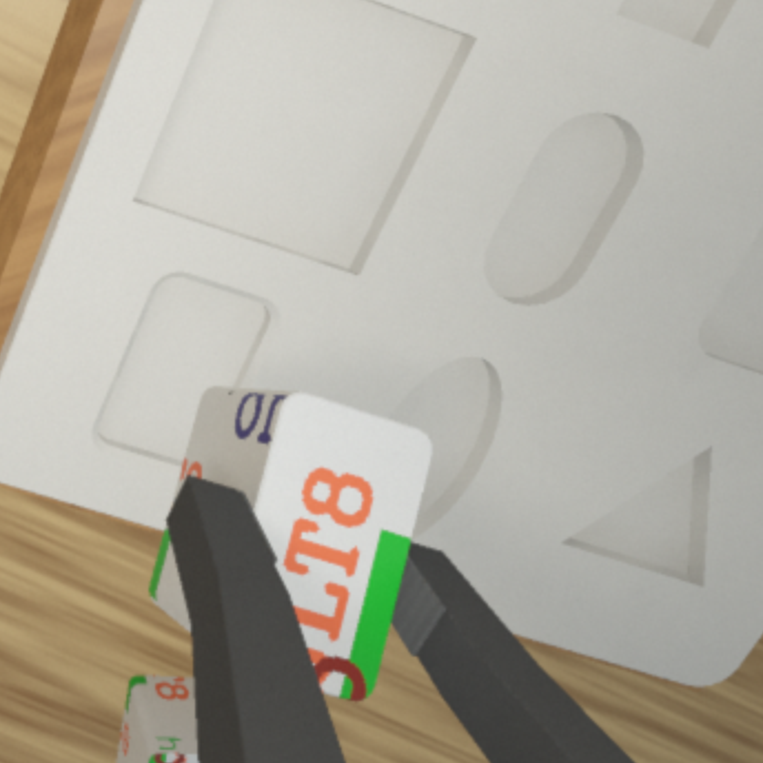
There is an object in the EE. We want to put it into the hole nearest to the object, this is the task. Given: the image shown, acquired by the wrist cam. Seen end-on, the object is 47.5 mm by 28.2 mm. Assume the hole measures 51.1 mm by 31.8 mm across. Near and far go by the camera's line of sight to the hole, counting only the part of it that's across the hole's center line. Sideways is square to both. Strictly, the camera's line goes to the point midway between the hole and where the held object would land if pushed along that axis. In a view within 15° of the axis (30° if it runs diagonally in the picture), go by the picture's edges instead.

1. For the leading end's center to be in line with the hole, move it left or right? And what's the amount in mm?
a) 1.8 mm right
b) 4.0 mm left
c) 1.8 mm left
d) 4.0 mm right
d

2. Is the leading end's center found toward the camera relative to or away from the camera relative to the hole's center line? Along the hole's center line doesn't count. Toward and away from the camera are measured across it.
Away

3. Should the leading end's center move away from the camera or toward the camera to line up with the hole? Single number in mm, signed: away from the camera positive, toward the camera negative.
-3.9

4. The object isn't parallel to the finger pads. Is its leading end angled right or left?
Right

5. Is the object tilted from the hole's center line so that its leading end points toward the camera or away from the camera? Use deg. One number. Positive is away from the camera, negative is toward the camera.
17.8

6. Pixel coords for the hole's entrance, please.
(184, 378)

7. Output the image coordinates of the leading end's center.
(237, 509)

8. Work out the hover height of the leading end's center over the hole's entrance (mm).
54.4 mm

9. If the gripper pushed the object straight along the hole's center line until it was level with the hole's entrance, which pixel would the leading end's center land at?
(176, 397)
